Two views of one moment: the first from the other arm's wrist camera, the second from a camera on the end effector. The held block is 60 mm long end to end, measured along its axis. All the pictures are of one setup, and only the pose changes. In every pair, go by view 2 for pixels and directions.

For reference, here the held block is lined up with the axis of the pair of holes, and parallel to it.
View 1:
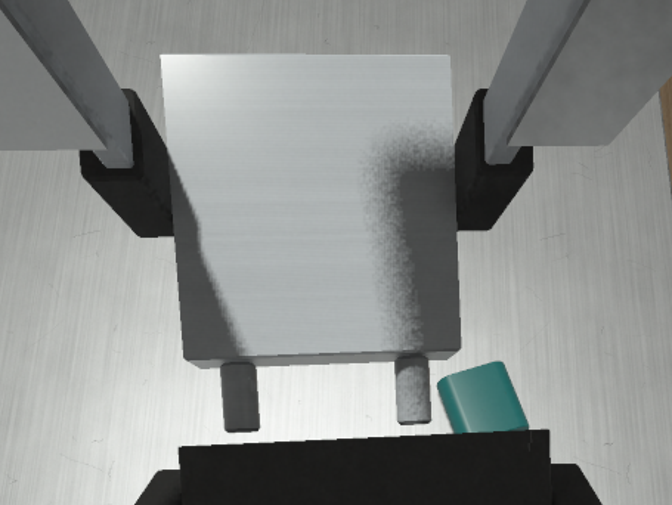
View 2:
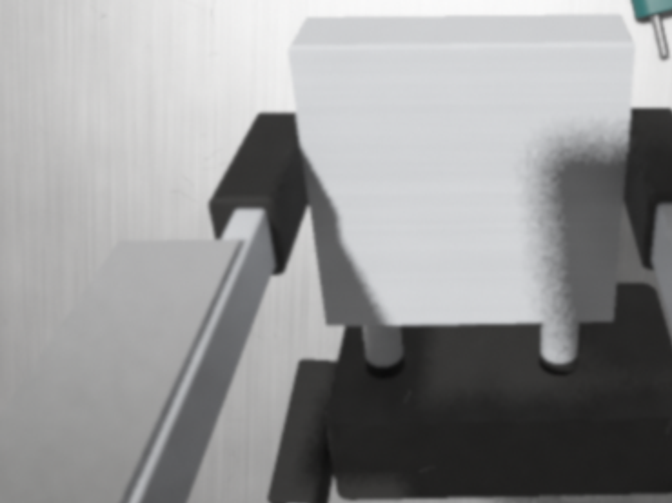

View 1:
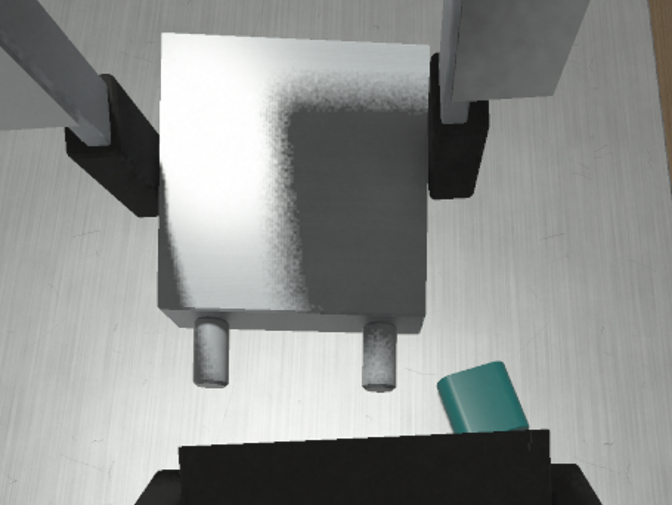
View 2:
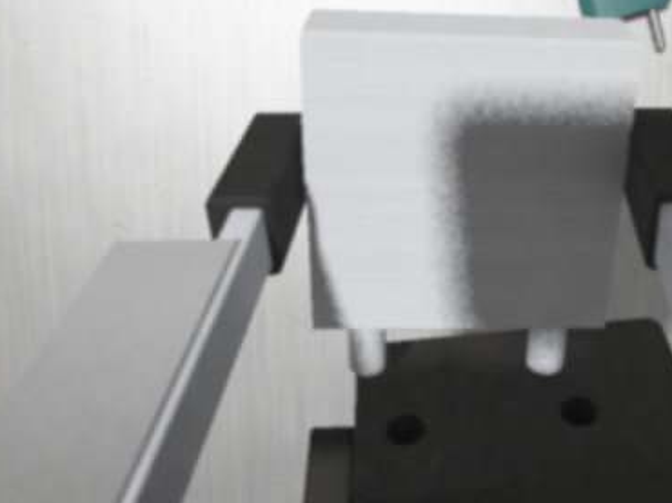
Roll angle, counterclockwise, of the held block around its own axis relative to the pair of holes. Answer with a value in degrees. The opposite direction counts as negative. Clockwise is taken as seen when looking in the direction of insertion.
-3

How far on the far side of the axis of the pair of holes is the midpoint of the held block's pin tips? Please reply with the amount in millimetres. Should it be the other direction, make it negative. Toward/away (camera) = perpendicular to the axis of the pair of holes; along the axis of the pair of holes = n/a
+3.7

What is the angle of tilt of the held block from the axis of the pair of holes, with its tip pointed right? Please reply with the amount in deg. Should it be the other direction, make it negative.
-4

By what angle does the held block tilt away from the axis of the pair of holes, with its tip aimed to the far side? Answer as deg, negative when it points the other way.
-6
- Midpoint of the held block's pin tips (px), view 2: (456,365)
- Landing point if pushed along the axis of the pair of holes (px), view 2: (458,405)
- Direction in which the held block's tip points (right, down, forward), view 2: [-0.06, 0.90, 0.42]
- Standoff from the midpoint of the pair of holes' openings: 9.8 mm

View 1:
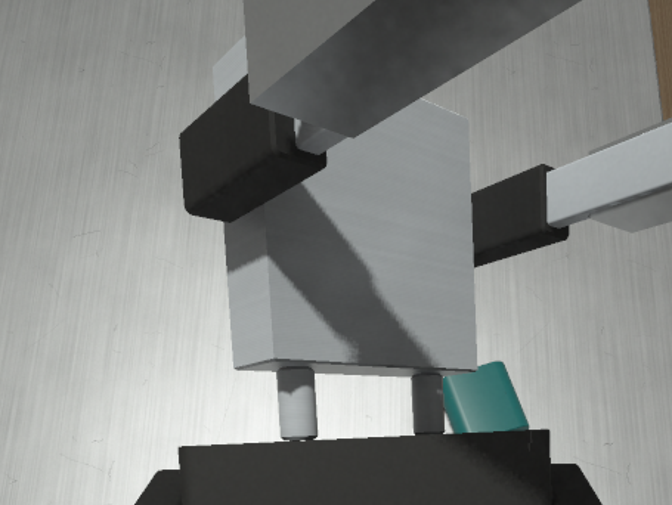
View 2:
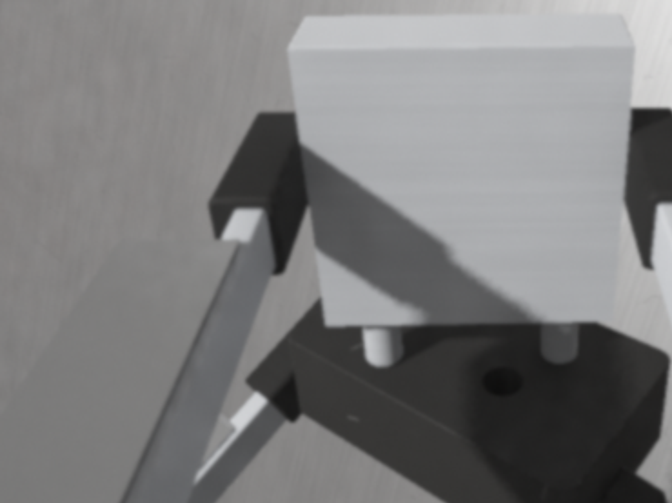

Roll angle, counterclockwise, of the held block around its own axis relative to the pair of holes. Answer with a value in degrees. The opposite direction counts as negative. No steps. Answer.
+36

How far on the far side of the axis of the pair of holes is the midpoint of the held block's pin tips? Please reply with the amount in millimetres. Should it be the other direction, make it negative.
-3.0

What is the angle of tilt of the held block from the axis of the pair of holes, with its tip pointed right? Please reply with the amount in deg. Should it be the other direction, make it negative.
0

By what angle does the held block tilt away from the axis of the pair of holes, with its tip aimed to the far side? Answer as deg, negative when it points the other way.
0
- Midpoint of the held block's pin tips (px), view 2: (471,354)
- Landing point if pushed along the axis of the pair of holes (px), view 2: (471,355)
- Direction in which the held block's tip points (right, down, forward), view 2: [0.00, 0.87, 0.49]
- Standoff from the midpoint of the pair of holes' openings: 0.2 mm

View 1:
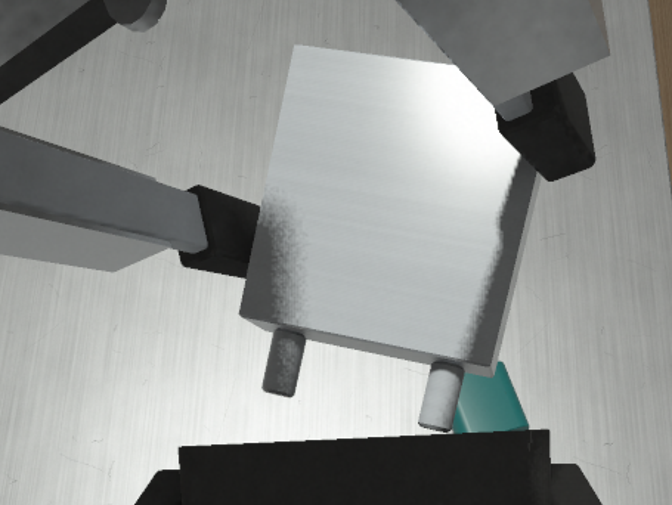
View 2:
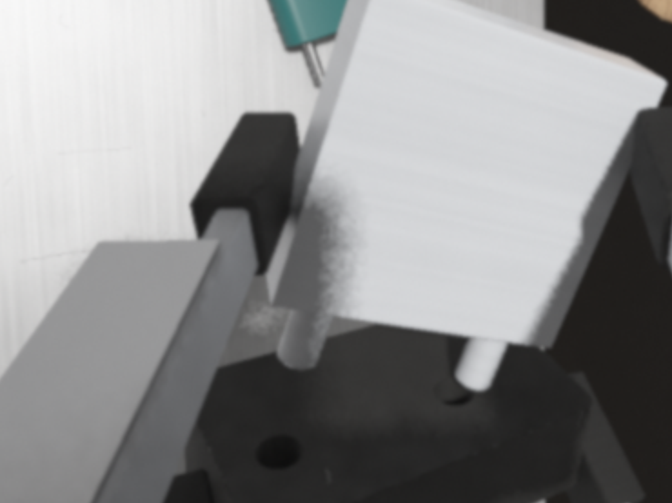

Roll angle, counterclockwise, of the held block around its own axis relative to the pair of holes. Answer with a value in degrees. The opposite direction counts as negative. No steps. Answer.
-16

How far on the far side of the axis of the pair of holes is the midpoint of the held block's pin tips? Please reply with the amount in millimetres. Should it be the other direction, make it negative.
+6.1

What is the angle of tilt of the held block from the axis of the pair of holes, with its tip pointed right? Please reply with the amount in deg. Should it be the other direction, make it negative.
-14

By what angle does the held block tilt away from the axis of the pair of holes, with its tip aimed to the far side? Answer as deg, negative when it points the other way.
-7
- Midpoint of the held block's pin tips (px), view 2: (388,370)
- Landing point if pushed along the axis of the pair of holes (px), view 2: (386,394)
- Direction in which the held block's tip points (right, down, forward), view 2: [-0.35, 0.90, 0.27]
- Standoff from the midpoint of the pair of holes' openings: 5.0 mm

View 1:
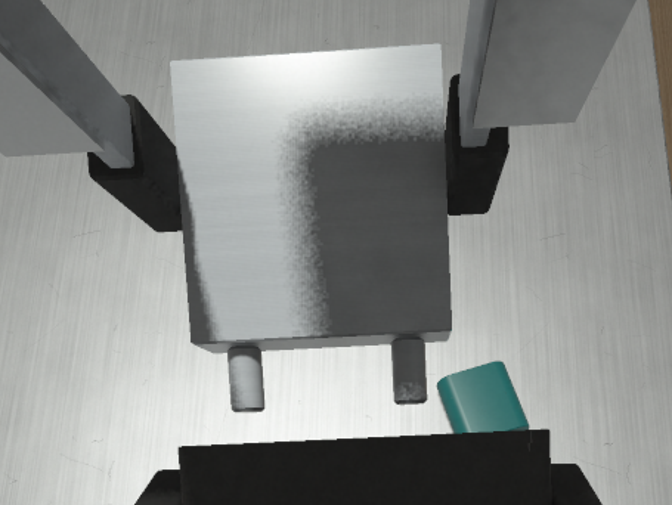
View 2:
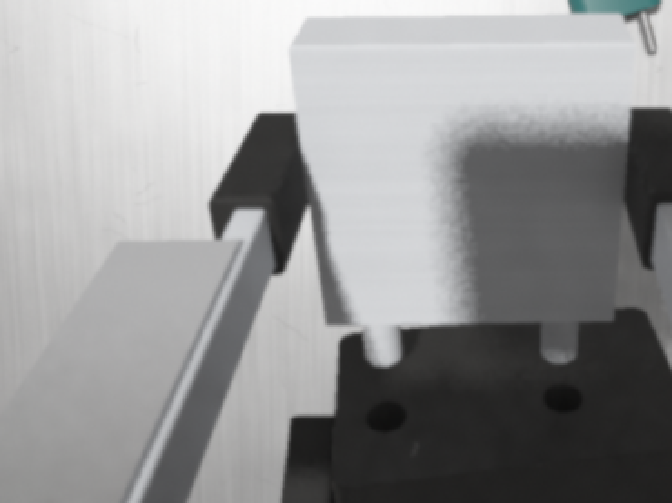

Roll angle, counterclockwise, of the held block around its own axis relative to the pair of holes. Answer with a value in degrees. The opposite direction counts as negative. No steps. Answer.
-7

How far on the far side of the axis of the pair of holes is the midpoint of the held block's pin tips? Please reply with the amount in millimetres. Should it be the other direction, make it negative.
+6.6

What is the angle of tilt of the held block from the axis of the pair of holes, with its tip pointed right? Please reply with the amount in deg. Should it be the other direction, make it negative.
0

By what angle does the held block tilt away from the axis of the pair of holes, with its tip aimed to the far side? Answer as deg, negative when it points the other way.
0
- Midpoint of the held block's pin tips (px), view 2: (471,354)
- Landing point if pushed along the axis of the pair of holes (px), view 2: (472,380)
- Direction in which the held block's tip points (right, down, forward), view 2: [0.00, 0.87, 0.49]
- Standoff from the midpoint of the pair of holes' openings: 6.1 mm

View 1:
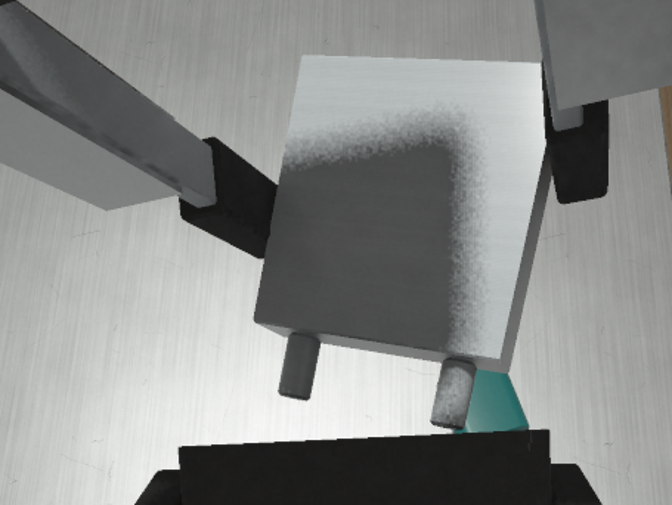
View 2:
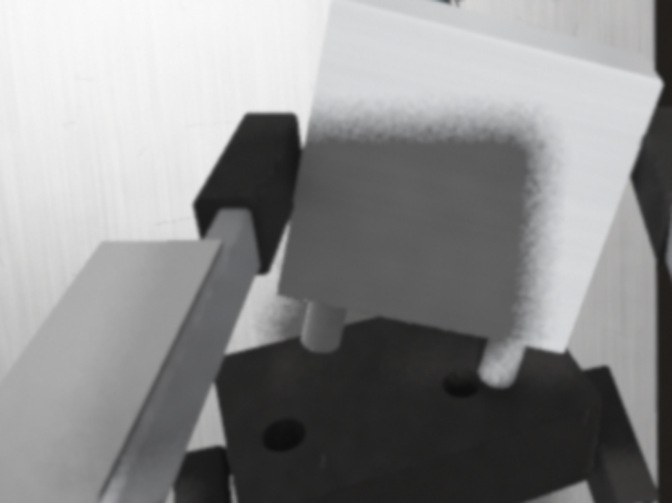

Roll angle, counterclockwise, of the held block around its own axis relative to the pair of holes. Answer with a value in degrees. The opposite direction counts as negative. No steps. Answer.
-22

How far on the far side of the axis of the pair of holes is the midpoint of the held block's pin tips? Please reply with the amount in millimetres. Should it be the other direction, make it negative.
+5.6

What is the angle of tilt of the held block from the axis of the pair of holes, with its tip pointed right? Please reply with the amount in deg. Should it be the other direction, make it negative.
-14

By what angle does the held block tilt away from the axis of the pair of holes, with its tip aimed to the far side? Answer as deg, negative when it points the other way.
-3
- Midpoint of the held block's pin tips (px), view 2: (409,360)
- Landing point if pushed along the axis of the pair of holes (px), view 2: (409,381)
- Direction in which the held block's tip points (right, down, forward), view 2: [-0.26, 0.88, 0.40]
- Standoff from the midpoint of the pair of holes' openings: 4.8 mm
